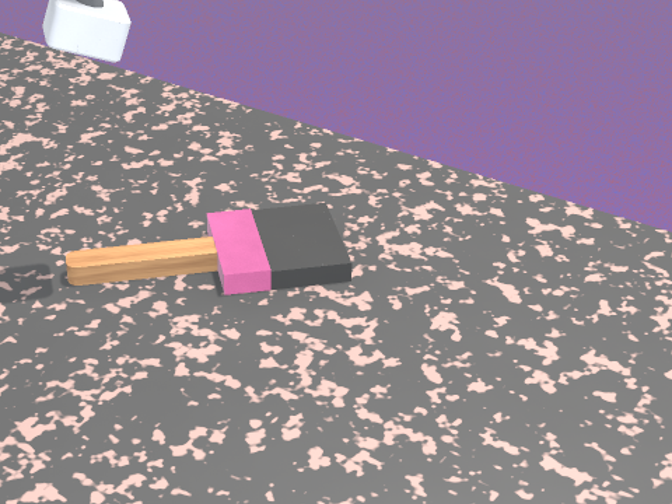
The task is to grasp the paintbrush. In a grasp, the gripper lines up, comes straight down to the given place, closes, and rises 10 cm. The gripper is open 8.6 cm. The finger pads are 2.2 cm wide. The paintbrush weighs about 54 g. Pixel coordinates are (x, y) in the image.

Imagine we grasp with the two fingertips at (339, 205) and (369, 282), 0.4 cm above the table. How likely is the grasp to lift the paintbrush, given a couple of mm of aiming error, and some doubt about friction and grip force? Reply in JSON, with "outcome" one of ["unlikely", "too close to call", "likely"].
{"outcome": "too close to call"}
